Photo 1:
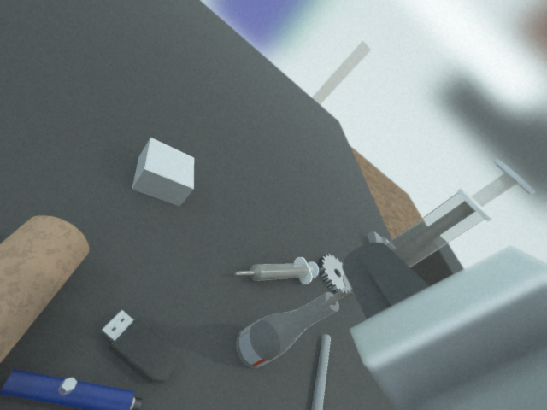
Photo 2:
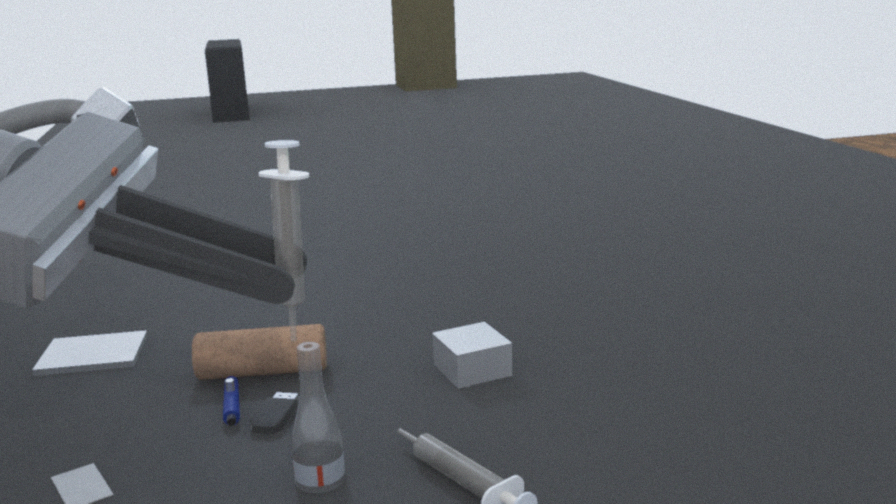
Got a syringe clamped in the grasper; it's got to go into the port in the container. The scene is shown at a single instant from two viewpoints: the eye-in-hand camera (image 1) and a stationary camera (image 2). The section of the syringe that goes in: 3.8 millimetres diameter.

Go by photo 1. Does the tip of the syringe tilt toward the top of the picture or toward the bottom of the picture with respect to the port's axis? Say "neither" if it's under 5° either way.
neither

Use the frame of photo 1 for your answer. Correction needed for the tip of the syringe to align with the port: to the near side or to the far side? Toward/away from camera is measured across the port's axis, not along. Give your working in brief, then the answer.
Photo 1: tip at [323, 306], port at [332, 301]
Photo 2: tip at [293, 340], port at [308, 346]
Let g be the gap along the axis, d the offset away from photo 1's camera, and s the offset downward in photo 1
s ≈ 0.0 mm
In photo 1 it looks -5.7 mm out along the axis: 0.85 g + 0.52 d = -5.7
In photo 2 it looks 3.8 mm out along the axis: 0.92 g - 0.32 d - 0.25 s = 3.8
Solving: g = 0.2 mm, d = -11.3 mm
Final answer: Far side
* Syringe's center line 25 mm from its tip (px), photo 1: [357, 283]
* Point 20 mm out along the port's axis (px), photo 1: [360, 285]
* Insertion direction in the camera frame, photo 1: [-0.63, 0.59, 0.51]
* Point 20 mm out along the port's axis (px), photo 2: [304, 309]
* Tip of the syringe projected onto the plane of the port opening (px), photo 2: [293, 340]
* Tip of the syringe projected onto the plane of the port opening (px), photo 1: [323, 306]

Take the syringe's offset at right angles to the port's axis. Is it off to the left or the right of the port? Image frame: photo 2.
left

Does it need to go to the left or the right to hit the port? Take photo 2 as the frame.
right
